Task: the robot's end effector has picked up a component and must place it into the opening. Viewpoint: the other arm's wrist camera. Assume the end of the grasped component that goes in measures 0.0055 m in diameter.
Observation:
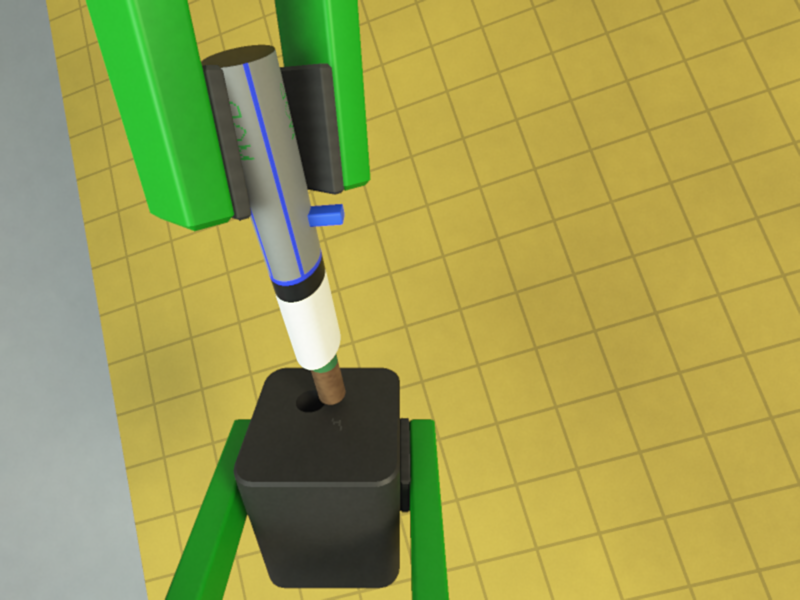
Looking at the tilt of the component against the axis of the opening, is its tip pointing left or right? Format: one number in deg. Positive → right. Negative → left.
6
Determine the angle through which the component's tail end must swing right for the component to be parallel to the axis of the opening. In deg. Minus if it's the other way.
6
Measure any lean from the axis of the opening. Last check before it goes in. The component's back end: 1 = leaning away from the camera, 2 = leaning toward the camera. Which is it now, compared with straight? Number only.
2
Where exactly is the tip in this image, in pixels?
(332,394)
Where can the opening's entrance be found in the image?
(311,401)
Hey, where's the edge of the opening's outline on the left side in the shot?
(295,403)
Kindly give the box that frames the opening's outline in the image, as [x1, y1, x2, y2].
[295, 390, 326, 412]
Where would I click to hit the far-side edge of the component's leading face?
(330,384)
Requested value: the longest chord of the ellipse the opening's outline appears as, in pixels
31 px
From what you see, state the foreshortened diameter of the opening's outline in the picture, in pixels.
22 px
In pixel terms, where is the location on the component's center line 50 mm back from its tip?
(267,157)
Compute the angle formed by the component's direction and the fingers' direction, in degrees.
13°
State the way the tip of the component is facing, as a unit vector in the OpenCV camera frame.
[0.08, 0.77, 0.63]
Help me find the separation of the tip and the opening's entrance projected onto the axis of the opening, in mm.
1.5 mm
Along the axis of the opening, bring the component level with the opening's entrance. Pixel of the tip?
(333,399)
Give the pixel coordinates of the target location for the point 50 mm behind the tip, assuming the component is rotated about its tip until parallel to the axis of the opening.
(302,145)
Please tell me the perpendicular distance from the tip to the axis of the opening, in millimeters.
4.5 mm
